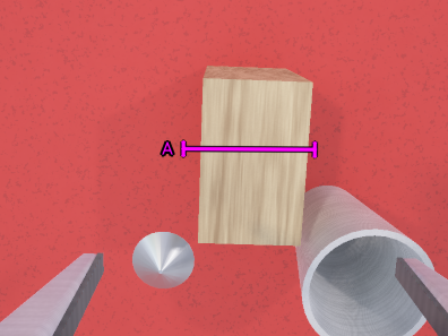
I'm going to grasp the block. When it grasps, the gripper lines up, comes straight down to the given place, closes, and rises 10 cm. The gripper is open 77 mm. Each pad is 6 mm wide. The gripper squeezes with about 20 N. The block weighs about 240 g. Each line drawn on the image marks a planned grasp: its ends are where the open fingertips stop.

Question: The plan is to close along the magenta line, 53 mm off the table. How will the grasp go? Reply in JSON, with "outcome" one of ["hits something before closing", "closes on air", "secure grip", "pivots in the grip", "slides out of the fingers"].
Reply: {"outcome": "secure grip"}
